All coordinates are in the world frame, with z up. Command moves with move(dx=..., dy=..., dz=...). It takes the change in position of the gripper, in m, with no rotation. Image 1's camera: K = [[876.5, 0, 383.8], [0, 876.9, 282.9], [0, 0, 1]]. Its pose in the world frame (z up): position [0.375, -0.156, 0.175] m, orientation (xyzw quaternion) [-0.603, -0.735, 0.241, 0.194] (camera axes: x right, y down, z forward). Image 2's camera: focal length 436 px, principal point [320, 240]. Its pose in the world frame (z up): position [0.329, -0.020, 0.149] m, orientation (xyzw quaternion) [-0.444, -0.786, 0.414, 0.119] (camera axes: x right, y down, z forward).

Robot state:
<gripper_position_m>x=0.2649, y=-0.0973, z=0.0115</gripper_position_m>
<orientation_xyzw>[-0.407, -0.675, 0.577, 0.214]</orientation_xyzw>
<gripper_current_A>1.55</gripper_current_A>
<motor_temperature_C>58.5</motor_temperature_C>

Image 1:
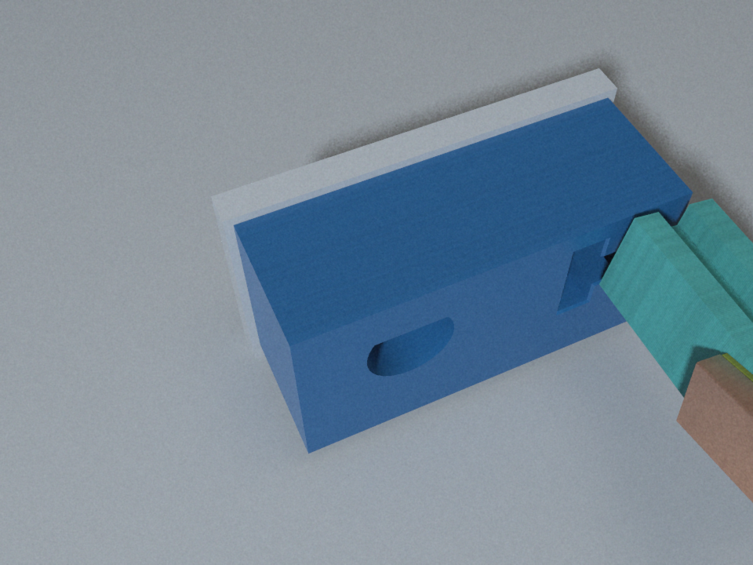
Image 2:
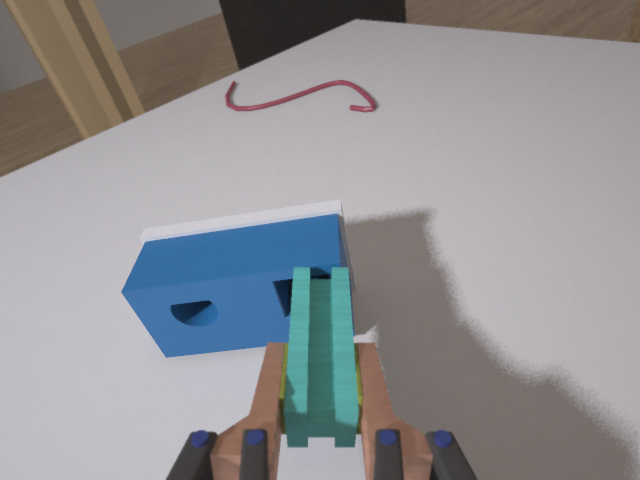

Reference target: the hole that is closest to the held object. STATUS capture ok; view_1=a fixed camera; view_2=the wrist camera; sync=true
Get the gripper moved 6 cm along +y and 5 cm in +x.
move(dx=0.0500, dy=0.0600, dz=0.0000)
